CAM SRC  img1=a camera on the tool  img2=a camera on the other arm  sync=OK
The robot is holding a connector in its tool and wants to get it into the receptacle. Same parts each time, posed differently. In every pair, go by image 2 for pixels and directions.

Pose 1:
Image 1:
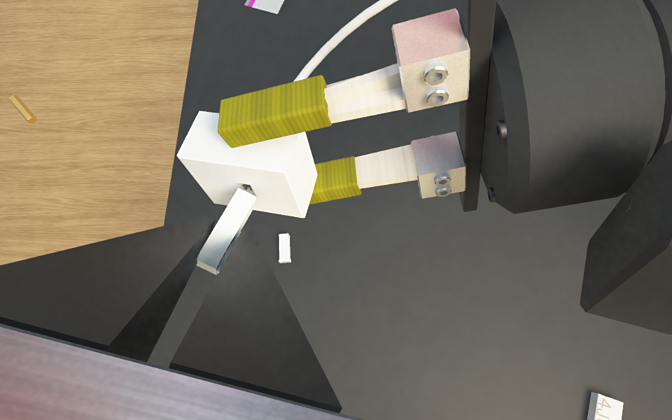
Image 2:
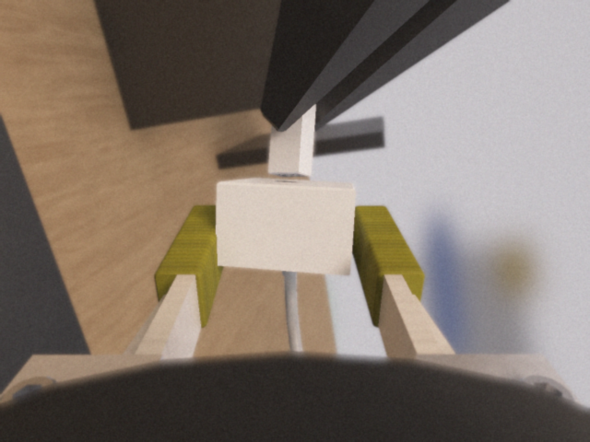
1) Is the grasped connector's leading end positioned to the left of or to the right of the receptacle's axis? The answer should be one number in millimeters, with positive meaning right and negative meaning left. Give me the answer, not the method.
-1.1

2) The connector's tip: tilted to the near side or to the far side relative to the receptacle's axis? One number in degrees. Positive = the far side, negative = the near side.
-9

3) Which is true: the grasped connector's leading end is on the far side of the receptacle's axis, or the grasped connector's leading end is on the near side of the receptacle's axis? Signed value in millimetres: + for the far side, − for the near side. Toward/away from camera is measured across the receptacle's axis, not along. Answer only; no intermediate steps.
-1.0

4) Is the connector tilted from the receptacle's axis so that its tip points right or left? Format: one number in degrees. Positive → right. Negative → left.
-1

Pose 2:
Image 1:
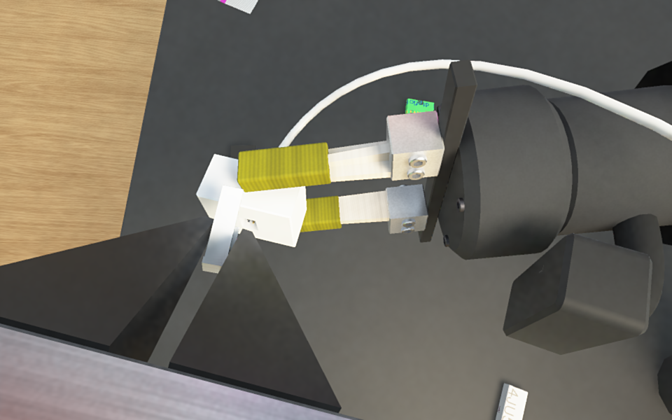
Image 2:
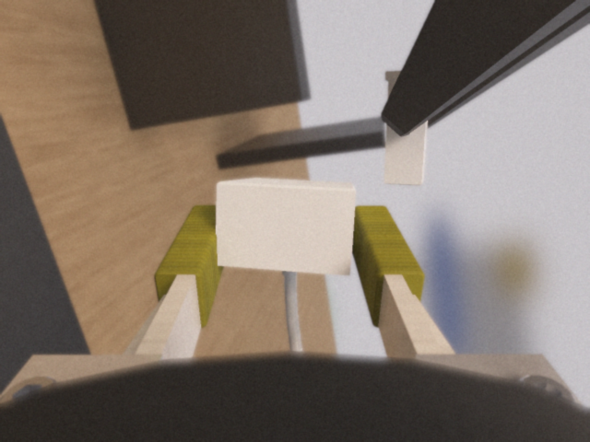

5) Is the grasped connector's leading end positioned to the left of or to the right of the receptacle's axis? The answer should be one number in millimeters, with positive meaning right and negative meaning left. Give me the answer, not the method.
28.0

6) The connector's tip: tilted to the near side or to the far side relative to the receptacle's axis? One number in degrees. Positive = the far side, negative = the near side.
7

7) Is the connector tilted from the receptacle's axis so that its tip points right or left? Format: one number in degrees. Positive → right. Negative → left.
3

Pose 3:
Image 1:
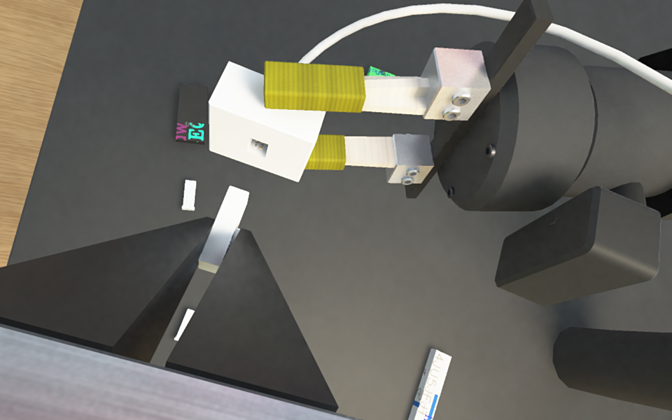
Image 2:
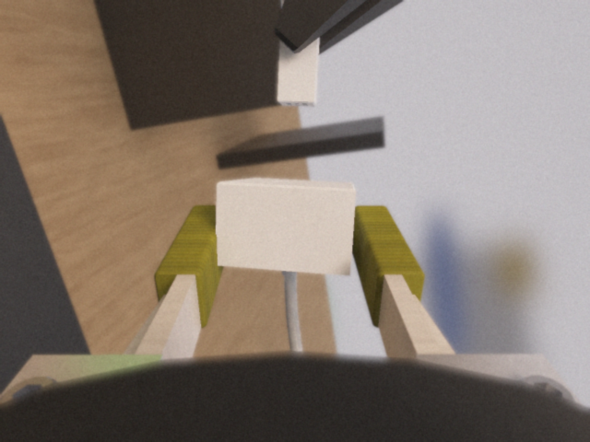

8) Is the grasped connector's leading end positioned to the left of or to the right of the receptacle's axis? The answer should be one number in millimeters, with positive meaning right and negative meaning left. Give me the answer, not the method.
0.0

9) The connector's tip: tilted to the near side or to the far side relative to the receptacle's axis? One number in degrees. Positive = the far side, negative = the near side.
0

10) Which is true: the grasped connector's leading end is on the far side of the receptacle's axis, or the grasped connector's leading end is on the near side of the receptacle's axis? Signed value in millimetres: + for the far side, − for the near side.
0.0

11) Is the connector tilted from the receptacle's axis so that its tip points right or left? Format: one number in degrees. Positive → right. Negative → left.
0
